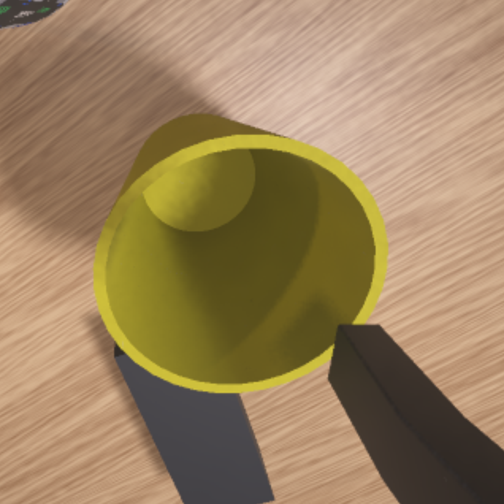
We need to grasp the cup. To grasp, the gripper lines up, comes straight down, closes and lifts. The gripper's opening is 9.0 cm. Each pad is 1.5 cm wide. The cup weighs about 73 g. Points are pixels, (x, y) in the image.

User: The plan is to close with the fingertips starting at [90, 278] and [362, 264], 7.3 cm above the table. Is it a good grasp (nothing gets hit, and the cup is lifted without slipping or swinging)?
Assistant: Yes.
